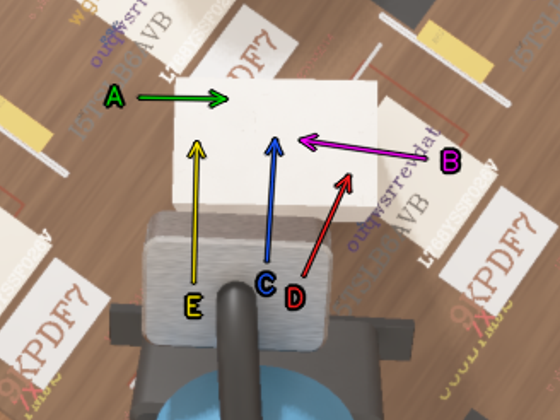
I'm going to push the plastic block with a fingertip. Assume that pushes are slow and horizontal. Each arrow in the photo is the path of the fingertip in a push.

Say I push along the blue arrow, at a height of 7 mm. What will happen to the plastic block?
It slides along with almost no turn.
